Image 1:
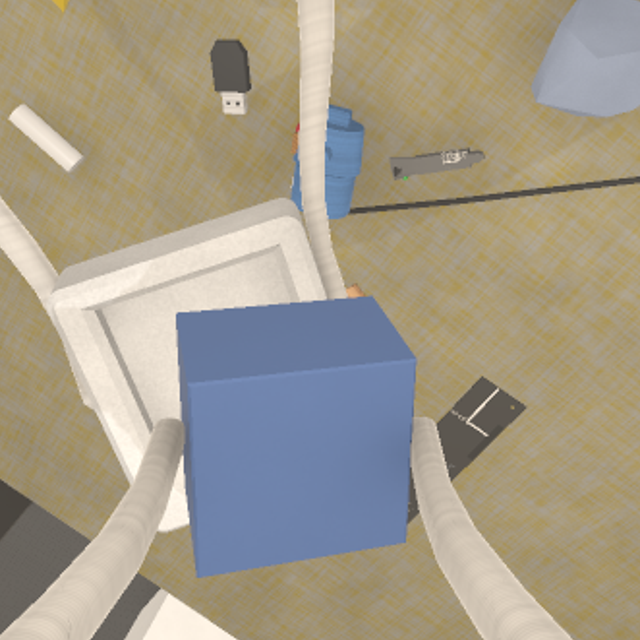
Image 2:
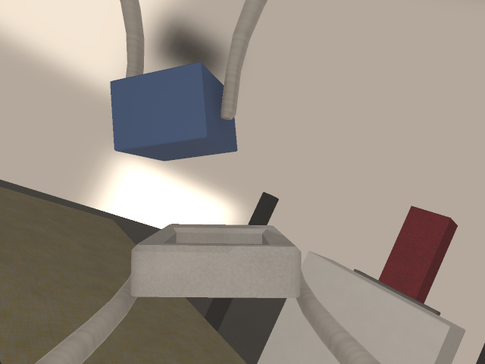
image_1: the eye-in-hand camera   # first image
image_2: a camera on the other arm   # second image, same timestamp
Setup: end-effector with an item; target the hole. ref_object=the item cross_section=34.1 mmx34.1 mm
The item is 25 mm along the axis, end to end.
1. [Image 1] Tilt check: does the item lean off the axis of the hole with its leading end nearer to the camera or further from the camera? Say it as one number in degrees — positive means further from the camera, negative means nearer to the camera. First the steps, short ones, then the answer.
If it were straight, the item would be seen about 29° from end-on
It's seen about 31° from end-on
Its back end leans 31 - 29 = 2° further from the camera, so its leading end points nearer to the camera
Answer: -2
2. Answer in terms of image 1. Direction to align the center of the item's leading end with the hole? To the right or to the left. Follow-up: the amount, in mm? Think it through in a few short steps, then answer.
Leading end at (277, 390), hole at (216, 364)
Gap along the axis ≈ 32.3 mm
Pushed straight in, it lands at (268, 317)
Its miss has a component of 54.6 px to the right
Scale that way ≈ 4.69 px/mm
Offset = 54.6 / 4.69 = 11.6 mm
Answer: left, 11.6 mm
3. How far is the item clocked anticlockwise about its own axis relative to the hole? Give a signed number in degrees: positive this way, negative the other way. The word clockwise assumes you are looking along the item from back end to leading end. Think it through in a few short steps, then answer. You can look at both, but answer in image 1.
Across its leading end, its midline runs from (182, 401) to (366, 380)
Matched to the hole, that would run from (188, 425) to (363, 356)
So it's rolled about 18° clockwise
Answer: -18
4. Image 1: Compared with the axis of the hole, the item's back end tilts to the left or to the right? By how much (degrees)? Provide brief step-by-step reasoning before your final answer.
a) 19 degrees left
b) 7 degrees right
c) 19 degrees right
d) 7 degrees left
Leading end at (277, 390)
20 mm back along its center line: (299, 453)
If it were straight, that would be at (284, 452)
The difference has a component of 15.2 px to the right
At about 6.38 px/mm, that's 15.2 / 6.38 = 2.4 mm
Its back end leans asin(2.4 / 20) = 7° that way, so its leading end points to the left
Answer: b
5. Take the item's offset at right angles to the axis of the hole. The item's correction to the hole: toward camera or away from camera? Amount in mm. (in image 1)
Away from camera, 10.4 mm.
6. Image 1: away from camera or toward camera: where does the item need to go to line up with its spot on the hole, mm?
away from camera, 10.4 mm
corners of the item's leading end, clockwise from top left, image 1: (178, 313), (369, 297), (364, 457), (186, 481)
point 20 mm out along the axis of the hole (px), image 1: (215, 411)
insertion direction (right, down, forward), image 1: [-0.16, -0.33, 0.93]
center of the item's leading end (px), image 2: (181, 151)
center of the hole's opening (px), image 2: (218, 234)
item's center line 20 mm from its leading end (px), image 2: (177, 99)
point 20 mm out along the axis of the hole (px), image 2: (219, 184)
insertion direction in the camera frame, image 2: [-0.02, 1.00, -0.02]
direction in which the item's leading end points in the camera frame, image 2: [0.09, 0.99, -0.07]
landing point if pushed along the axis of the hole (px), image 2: (179, 236)
